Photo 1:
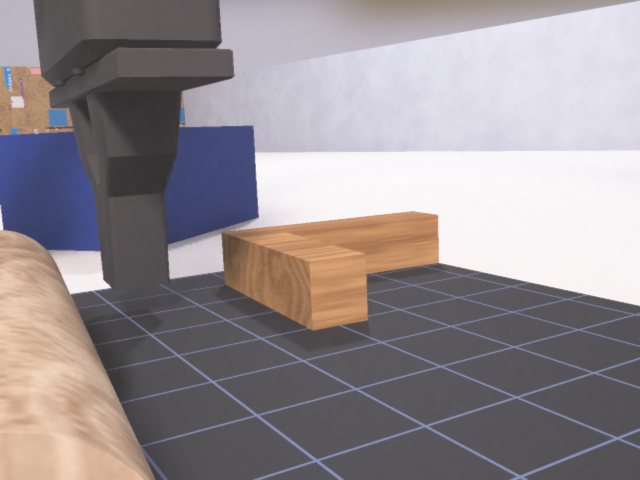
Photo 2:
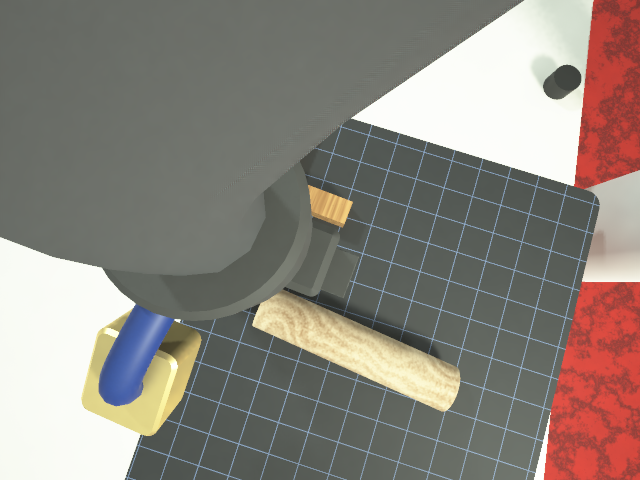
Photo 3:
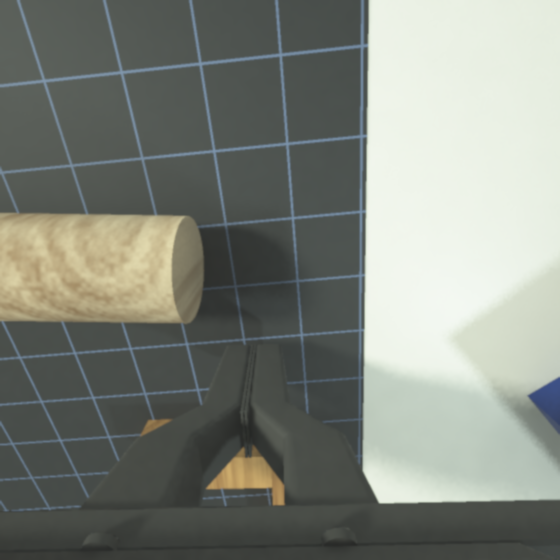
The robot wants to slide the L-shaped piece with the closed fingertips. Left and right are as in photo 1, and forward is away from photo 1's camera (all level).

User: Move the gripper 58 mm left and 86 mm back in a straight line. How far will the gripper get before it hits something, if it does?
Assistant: About 16 mm
